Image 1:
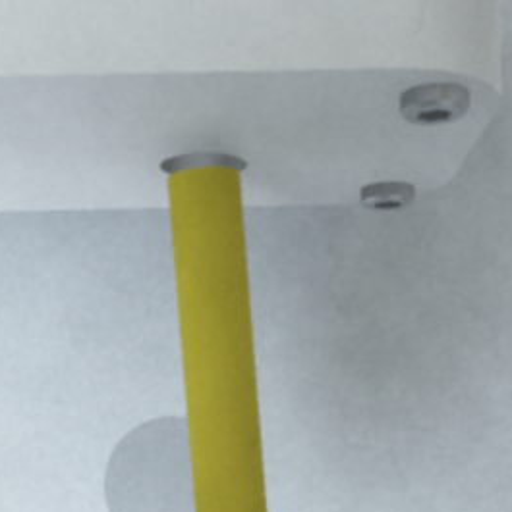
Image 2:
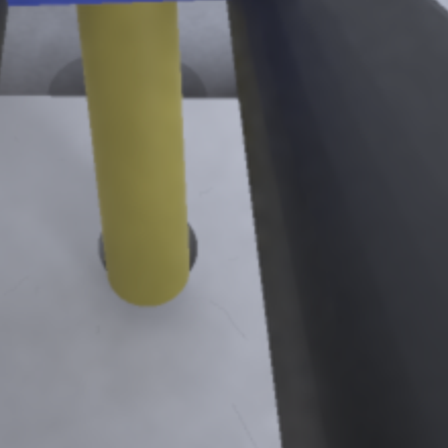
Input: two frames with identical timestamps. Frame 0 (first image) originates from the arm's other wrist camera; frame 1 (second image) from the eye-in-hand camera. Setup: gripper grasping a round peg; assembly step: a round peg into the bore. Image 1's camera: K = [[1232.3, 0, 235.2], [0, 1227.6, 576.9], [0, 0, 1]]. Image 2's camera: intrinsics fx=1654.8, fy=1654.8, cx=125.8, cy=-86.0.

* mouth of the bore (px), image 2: [148, 246]

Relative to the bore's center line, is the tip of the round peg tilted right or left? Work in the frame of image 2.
right

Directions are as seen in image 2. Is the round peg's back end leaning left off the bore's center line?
yes
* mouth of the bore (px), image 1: [203, 165]
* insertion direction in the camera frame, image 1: [-0.02, -1.00, -0.05]

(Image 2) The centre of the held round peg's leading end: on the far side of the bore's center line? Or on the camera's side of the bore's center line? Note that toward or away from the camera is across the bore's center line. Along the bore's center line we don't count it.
camera's side
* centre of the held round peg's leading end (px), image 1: [203, 177]
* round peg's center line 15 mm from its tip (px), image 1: [217, 353]
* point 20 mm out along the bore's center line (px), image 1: [208, 394]
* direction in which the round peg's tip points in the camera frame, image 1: [-0.08, -0.99, -0.06]
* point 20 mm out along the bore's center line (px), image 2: [152, 92]
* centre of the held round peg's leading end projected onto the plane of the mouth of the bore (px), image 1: [202, 155]
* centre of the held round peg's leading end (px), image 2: [148, 269]

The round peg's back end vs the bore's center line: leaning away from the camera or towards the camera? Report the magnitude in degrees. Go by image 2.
1° away
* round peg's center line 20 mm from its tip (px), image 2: [135, 110]
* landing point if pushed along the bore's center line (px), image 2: [147, 282]
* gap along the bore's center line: 1.8 mm
